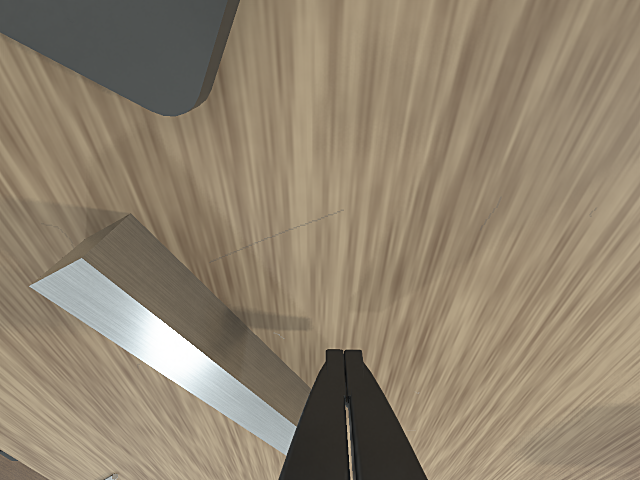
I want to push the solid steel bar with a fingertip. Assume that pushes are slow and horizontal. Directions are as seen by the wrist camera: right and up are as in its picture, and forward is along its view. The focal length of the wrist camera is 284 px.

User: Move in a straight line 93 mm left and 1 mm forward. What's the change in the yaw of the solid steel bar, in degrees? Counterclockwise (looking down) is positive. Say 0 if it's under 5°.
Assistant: 31

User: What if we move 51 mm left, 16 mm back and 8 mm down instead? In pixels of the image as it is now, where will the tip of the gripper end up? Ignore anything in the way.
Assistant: (201, 396)
